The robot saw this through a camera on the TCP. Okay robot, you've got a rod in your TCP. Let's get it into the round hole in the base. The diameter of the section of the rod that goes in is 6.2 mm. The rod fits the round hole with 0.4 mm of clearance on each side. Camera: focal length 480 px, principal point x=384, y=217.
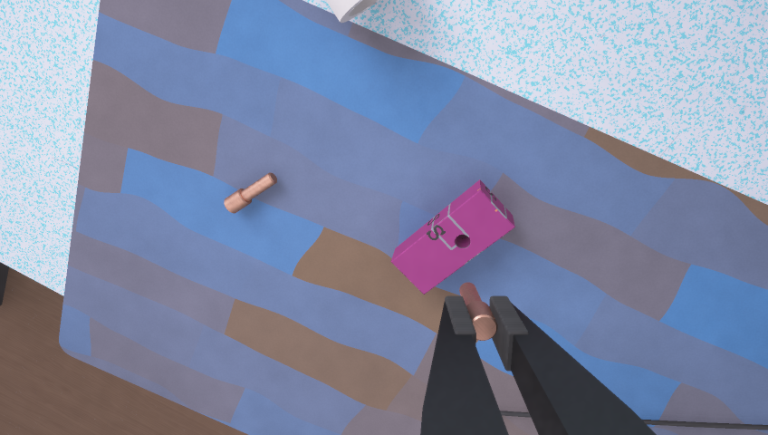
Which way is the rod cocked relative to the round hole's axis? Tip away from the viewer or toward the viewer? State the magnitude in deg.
Away, 7°
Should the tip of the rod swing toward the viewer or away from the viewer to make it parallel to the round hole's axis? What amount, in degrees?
Toward, 7°
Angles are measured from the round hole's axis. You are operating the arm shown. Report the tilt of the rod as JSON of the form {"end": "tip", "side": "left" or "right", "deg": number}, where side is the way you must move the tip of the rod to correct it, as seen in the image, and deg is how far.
{"end": "tip", "side": "right", "deg": 10}
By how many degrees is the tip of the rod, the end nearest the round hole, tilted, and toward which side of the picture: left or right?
10° to the left
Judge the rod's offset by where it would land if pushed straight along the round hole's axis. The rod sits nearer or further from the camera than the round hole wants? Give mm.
Nearer, 1.6 mm.
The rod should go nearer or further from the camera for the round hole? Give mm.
Further, 1.6 mm.
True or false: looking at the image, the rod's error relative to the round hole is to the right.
True
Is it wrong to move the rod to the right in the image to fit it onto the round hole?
Yes
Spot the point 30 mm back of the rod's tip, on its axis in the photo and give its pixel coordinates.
x=483, y=328
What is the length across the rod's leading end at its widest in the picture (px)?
13 px
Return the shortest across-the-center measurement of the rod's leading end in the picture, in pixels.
12 px
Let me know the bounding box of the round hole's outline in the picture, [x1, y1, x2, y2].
[455, 234, 470, 248]
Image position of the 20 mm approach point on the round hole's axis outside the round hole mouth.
x=461, y=261
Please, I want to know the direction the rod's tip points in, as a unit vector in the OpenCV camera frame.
[0.00, -0.26, 0.96]
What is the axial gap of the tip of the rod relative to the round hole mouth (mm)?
45.1 mm
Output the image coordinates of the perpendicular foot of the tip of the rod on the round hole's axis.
x=460, y=292
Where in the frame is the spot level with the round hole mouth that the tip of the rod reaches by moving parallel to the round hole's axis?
x=468, y=239
